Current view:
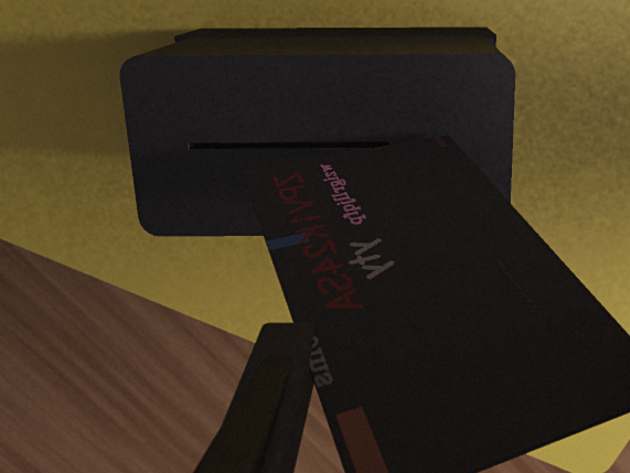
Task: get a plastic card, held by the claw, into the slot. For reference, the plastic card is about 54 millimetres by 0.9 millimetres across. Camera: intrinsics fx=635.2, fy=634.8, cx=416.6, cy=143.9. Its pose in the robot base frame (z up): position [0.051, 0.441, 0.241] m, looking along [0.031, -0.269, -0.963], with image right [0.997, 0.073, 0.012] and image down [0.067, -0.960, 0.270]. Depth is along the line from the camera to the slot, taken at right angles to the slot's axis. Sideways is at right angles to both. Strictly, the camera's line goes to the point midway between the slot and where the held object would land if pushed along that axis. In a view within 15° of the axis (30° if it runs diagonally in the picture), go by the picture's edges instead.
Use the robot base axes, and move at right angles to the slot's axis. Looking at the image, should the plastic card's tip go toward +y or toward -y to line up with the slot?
-y
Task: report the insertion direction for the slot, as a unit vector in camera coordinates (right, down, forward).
[-0.01, -0.27, 0.96]
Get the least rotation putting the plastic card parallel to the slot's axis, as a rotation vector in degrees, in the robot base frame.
[-14, -24, 0]
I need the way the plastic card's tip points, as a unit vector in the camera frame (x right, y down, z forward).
[-0.39, -0.49, 0.78]
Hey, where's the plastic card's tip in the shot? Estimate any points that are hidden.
[351, 152]
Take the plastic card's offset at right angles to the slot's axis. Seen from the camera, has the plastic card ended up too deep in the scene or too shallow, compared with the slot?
Too shallow
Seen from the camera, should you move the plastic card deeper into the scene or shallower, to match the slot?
Deeper
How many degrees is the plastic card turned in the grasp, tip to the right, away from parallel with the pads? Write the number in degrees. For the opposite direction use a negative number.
-22.6
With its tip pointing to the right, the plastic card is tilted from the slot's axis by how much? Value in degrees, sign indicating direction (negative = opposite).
-27.5
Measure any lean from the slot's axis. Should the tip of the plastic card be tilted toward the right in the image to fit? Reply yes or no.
yes
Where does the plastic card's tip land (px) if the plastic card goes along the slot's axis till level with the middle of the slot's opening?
[356, 136]
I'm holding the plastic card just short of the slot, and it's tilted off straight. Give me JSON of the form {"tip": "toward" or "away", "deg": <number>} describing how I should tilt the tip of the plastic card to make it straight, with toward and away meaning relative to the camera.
{"tip": "away", "deg": 3.7}
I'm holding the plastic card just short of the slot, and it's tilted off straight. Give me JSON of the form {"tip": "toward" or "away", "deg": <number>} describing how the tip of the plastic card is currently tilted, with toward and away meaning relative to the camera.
{"tip": "toward", "deg": 3.7}
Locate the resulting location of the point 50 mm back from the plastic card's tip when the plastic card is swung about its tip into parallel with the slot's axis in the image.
[326, 233]
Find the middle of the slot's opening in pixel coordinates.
[289, 145]
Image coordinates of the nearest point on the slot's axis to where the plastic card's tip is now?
[278, 162]
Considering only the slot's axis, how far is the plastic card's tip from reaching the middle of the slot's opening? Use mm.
15.2 mm
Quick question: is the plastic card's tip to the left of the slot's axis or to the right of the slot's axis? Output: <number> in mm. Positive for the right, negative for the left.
15.2
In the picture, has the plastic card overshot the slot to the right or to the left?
It has overshot to the right.
